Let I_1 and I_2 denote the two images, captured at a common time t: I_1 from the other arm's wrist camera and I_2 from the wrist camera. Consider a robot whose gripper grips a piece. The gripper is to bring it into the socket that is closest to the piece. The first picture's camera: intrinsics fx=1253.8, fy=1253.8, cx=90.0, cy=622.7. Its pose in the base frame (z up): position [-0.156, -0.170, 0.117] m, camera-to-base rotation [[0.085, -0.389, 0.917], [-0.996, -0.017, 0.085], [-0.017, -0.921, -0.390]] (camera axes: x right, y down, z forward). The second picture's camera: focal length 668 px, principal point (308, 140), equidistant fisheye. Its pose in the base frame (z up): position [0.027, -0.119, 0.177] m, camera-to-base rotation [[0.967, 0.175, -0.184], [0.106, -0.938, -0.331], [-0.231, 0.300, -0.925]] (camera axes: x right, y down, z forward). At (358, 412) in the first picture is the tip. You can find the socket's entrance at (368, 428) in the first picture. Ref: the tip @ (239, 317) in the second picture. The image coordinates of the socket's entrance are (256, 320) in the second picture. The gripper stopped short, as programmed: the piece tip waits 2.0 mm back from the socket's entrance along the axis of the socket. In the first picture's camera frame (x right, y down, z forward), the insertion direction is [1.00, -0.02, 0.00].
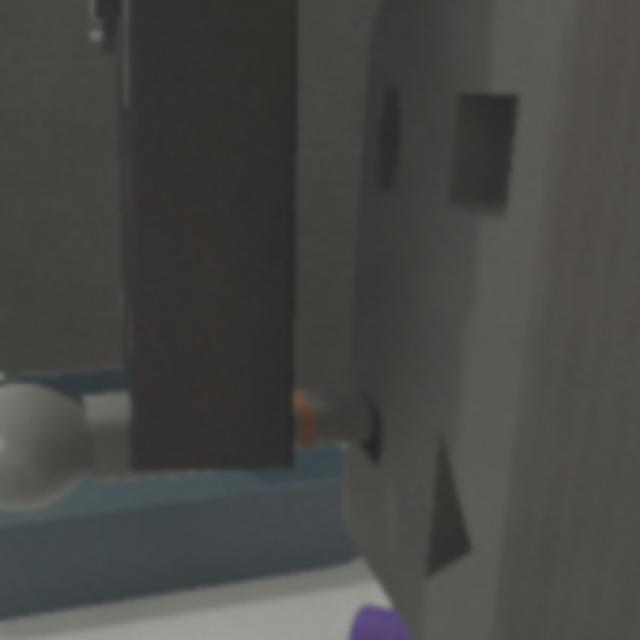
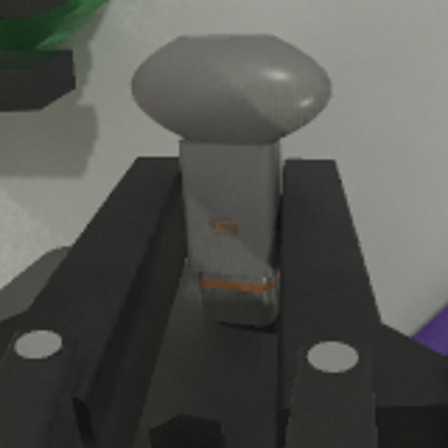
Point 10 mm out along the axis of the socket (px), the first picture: (289, 429)
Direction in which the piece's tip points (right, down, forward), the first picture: [1.00, -0.10, 0.02]
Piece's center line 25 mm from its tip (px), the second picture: (231, 187)
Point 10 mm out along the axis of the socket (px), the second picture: (255, 274)
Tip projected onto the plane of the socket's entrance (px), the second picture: (239, 326)
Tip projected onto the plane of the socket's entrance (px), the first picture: (374, 412)

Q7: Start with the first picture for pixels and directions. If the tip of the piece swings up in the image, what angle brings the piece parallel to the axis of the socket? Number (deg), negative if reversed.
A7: -4

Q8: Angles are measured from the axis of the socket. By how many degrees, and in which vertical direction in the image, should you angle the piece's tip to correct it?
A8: 4° down

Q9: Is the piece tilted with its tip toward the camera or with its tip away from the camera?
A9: It's tilted 2° with its tip away from the camera.

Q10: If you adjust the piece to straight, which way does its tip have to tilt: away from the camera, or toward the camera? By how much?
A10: Toward the camera, 2 degrees

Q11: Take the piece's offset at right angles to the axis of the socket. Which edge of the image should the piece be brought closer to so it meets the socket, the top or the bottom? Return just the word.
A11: bottom

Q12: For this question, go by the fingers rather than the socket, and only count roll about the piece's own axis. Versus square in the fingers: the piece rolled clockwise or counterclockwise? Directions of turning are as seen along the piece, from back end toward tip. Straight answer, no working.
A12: Clockwise

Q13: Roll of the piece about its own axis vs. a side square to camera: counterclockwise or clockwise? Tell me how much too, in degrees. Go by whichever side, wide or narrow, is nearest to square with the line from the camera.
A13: 13° clockwise

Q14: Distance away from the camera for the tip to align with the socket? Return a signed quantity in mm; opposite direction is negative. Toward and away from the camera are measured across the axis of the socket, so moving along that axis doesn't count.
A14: 2.9

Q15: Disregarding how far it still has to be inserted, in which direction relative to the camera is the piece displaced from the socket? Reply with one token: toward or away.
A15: toward

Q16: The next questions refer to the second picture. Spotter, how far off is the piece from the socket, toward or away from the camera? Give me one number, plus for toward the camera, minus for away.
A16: +1.7 mm

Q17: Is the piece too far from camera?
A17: No
